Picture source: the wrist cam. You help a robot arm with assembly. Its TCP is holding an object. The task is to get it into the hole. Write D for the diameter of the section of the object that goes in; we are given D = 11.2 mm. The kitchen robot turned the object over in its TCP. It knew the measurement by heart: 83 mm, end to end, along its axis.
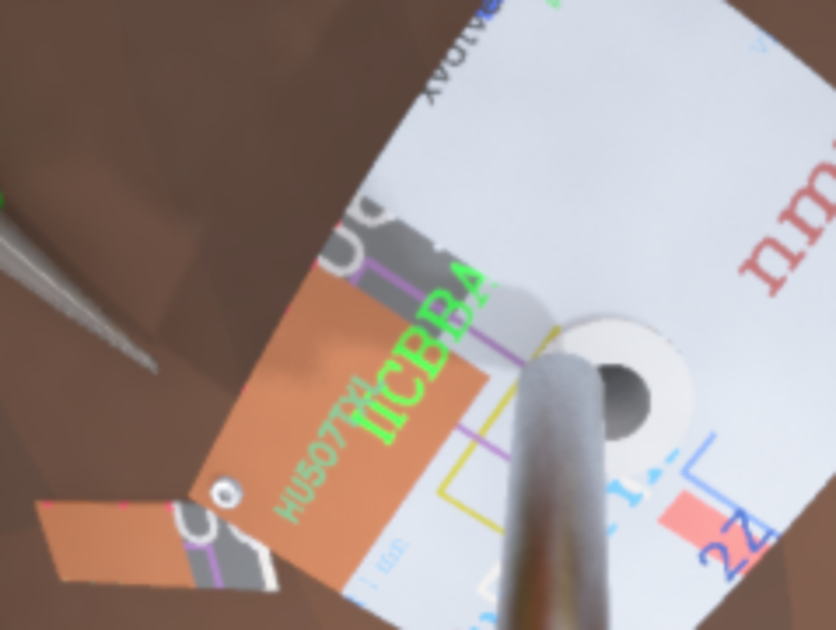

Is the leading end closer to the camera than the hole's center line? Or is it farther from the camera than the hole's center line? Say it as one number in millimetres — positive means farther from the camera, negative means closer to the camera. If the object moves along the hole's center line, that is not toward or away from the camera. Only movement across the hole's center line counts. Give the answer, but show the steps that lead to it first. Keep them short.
Leading end at x=559, y=386, hole at x=610, y=403
Gap along the axis ≈ 8.6 mm
Pushed straight in, it lands at x=559, y=366
Its miss has a component of 41.3 px closer to the camera
Scale that way ≈ 6.71 px/mm
Offset = 41.3 / 6.71 = 6.2 mm
So: -6.2

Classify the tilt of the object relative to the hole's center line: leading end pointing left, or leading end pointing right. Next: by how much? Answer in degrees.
Right, 3°

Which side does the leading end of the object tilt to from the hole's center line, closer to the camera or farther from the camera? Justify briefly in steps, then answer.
If it were straight, the object would be seen about 19° from end-on
It's seen about 40° from end-on
Its tail end leans 40 - 19 = 21° farther from the camera, so its leading end points closer to the camera
So: Closer
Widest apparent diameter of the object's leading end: 86 px
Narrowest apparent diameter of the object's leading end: 66 px
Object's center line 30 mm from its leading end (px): x=554, y=573
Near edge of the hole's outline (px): x=606, y=363
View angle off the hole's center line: 21°
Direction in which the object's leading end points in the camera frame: [0.02, -0.64, 0.77]
